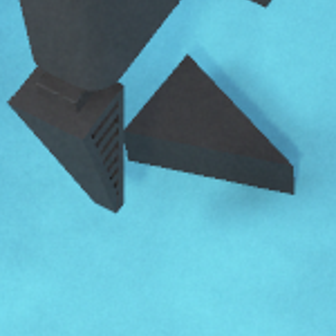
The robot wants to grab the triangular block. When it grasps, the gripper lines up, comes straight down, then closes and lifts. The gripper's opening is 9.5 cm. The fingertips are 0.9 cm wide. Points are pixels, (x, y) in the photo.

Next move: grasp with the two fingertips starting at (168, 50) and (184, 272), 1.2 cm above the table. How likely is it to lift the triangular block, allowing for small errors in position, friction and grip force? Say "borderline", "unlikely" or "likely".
borderline
